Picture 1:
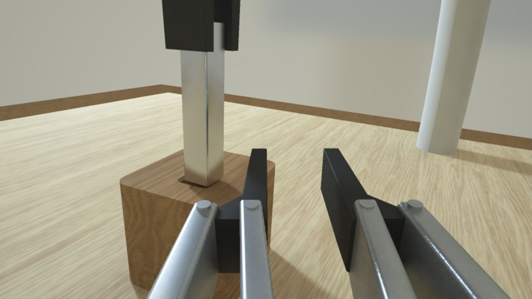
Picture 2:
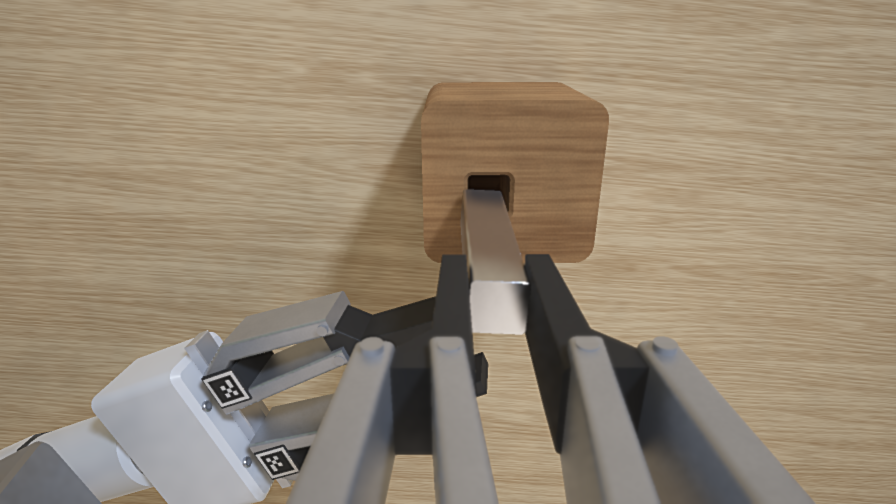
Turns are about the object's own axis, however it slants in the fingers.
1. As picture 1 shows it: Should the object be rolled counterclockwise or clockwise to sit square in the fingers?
Counterclockwise
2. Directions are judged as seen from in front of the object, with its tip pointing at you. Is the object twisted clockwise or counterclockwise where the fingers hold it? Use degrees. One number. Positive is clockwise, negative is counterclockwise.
-3
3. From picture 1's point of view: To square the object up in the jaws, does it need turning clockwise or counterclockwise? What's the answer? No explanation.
Counterclockwise
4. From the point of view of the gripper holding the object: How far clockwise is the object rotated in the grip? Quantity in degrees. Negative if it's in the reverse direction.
3
